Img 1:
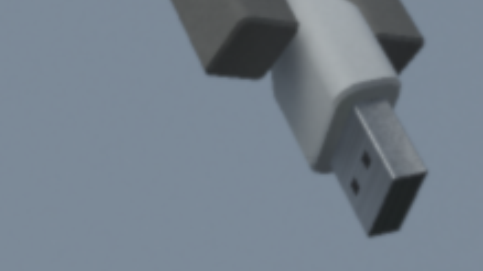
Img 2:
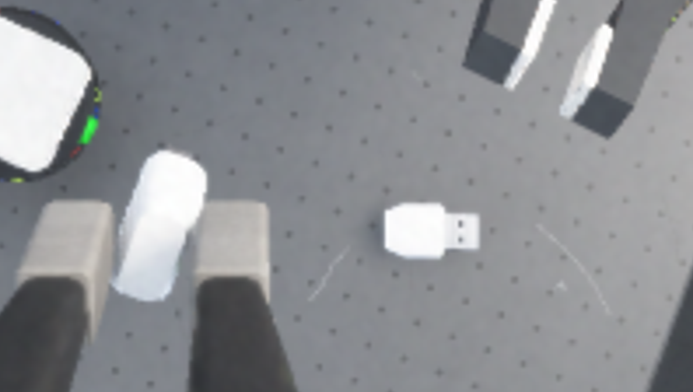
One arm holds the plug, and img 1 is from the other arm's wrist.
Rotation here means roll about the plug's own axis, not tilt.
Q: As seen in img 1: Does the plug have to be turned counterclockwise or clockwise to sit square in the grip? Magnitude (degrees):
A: 21° clockwise

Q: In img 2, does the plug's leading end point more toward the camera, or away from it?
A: Away
